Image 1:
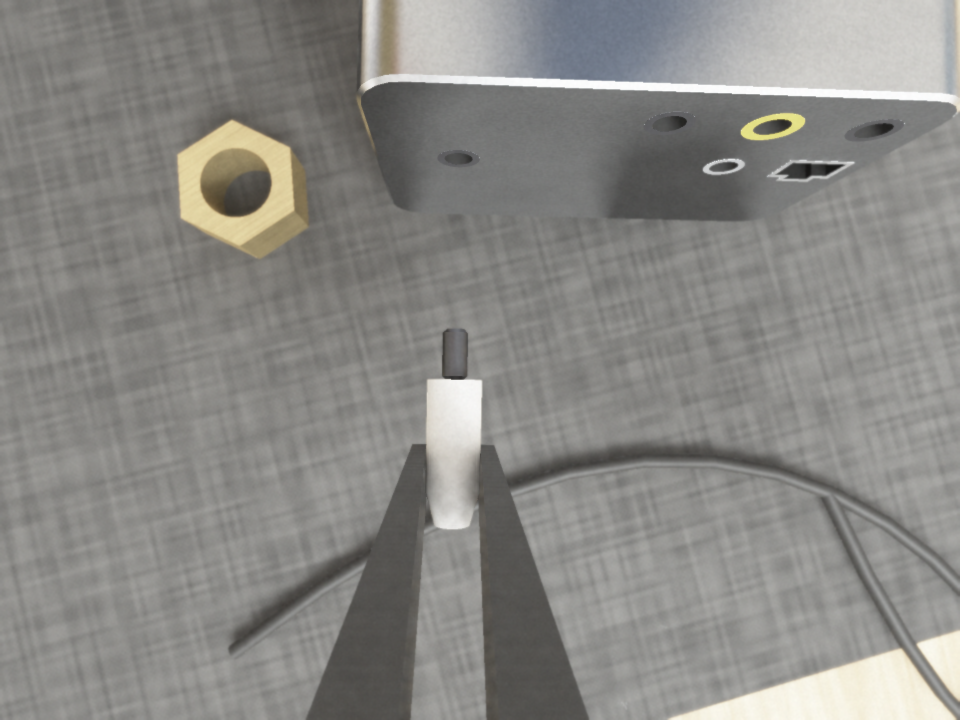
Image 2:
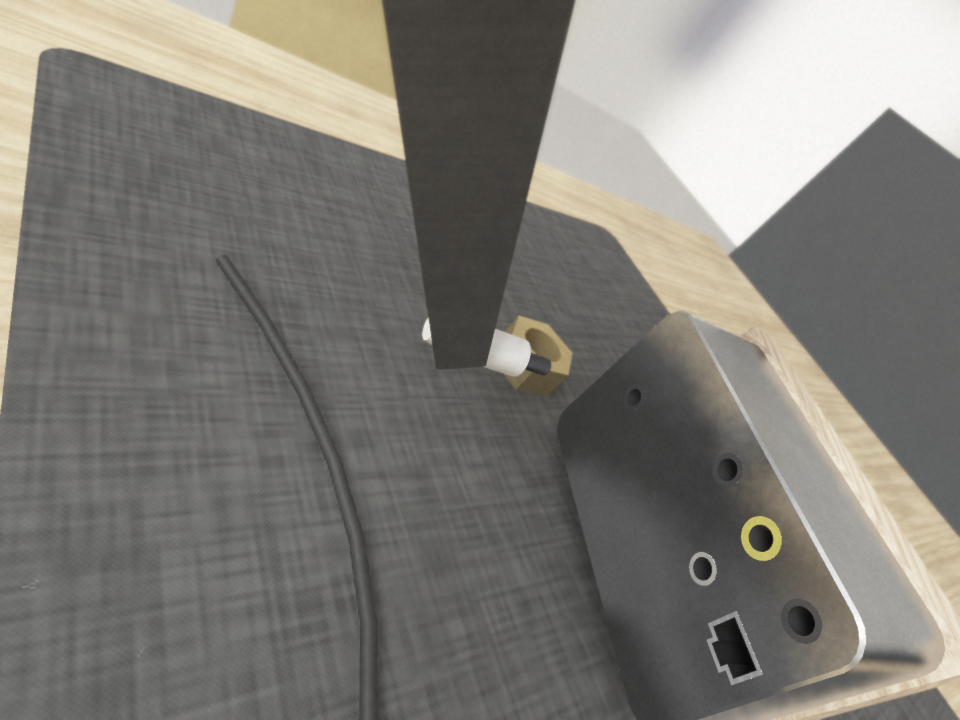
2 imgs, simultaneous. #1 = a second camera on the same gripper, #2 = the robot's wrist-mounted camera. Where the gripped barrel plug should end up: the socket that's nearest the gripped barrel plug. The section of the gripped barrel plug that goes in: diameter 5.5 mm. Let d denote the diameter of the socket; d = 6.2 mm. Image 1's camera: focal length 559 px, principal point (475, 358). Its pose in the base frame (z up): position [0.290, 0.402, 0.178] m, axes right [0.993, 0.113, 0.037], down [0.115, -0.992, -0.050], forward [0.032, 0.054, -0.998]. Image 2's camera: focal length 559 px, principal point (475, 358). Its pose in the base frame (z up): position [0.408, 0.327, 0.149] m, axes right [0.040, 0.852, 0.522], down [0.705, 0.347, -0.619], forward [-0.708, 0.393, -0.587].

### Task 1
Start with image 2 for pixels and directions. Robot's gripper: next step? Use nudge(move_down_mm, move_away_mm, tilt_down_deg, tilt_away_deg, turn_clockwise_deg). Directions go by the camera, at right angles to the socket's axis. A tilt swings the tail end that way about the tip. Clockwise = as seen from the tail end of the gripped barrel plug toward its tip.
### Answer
nudge(0.0, 0.0, 0, 0, 0)
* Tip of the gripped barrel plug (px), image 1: (455, 329)
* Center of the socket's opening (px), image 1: (458, 158)
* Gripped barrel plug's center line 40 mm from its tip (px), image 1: (452, 516)
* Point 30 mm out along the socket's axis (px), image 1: (456, 294)
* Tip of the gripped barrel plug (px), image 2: (547, 367)
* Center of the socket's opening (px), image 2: (634, 397)
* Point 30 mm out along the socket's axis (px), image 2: (566, 374)
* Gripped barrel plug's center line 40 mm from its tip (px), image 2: (434, 328)
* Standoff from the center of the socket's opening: 38 mm
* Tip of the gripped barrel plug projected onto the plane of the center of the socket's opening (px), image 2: (634, 397)
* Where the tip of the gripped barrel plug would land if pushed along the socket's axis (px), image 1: (458, 158)
